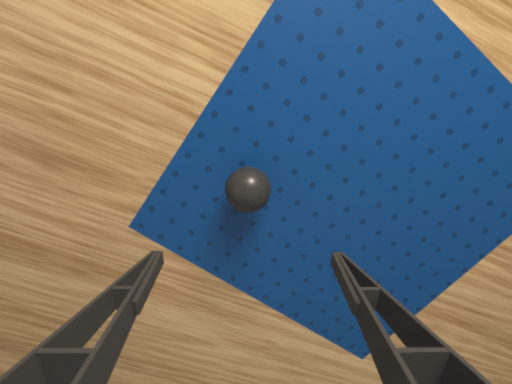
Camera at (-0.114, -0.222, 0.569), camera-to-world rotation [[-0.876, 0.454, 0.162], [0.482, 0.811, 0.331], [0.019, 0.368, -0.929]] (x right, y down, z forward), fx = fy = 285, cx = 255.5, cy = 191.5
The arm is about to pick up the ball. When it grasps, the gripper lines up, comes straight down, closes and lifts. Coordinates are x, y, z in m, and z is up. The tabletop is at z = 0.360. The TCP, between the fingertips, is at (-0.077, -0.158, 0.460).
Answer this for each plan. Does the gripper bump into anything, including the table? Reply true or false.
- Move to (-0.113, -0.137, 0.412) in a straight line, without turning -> false
